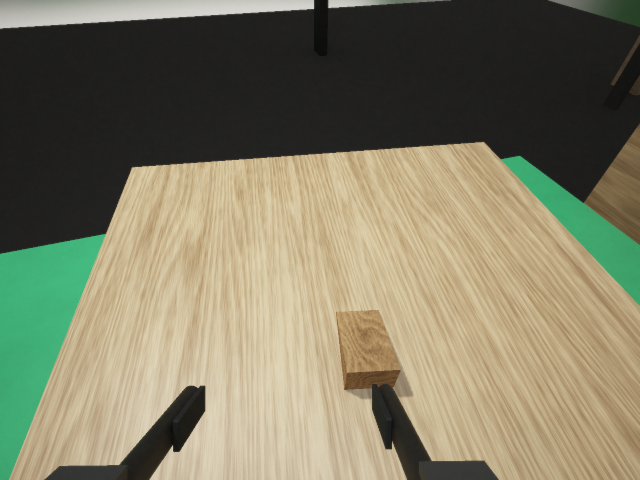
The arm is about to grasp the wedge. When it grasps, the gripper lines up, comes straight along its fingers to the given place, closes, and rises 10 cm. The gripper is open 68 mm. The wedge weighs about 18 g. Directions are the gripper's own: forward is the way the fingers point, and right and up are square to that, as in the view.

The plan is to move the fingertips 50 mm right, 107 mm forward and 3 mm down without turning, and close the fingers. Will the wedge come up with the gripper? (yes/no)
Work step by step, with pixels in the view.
Open fingertips: [322, 333] and [416, 332]
Their height above the table: 12 mm
Way in: clear.
The fingers overlap it by 15 mm from their tips.
Width at the pads: 33 mm
Once gripped, the pads press on it head-on.
Weight: about 18 g
Center of mass: [365, 351]
The pads can hold that.
Answer: yes

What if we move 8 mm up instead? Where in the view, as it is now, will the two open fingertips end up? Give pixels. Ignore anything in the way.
[205, 378] and [371, 377]

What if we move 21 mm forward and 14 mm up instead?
[219, 347] and [364, 346]

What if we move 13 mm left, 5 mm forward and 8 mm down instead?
[178, 410] and [339, 409]

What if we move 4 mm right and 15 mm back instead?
[202, 417] and [388, 415]

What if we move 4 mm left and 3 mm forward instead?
[198, 395] and [361, 393]

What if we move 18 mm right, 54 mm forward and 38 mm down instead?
[267, 422] and [388, 421]

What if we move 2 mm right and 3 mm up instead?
[211, 391] and [377, 389]
